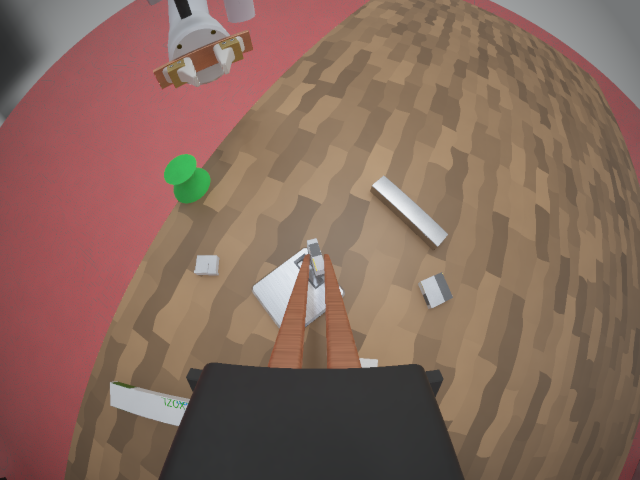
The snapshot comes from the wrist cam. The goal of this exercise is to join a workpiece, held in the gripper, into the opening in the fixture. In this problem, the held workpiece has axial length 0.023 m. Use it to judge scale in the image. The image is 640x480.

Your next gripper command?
Swing the workpiece's rear end 2 degrees left, pivoting on its lower end. Turn it 22 degrees counterclockwise, as seen from its rear end. Shift the workpiece 5 mm left and 6 mm toward the camera. Then slide it straight in.
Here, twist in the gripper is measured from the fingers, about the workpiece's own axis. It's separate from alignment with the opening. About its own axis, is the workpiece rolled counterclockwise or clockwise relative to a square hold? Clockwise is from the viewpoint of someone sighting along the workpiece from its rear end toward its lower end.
counterclockwise
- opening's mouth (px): (310, 270)
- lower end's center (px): (315, 263)
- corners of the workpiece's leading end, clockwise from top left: (307, 250), (315, 248), (324, 276), (315, 278)
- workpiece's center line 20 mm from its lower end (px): (316, 255)
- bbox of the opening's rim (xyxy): [296, 256, 323, 286]
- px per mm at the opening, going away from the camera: 1.2
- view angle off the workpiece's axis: 16 degrees
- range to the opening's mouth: 21.8 cm
